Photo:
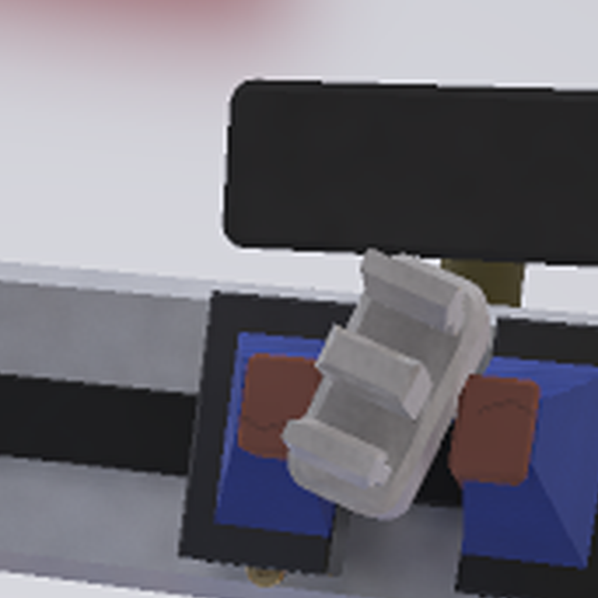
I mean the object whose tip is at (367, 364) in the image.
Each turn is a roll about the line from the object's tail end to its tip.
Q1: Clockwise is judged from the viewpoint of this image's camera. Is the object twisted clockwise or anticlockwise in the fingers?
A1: Clockwise
